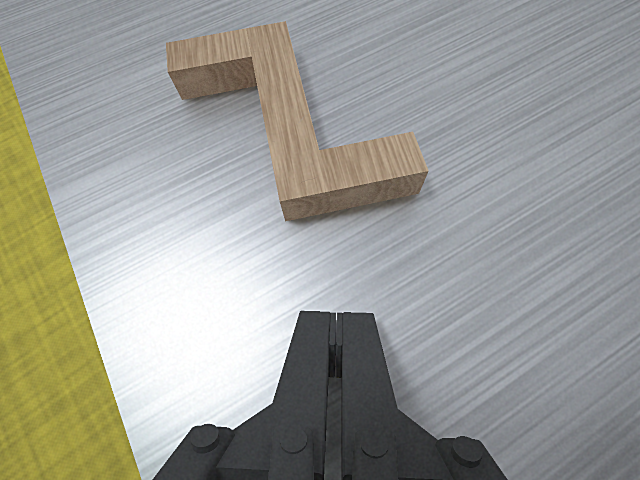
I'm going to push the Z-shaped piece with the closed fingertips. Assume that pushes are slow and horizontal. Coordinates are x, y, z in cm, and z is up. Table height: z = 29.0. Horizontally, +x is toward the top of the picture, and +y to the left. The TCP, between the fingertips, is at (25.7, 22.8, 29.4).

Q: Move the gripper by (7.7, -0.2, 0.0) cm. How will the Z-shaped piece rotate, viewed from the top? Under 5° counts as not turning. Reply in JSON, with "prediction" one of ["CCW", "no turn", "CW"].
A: {"prediction": "CCW"}

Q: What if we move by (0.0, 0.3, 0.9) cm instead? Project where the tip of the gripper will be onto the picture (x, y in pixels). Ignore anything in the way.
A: (324, 322)
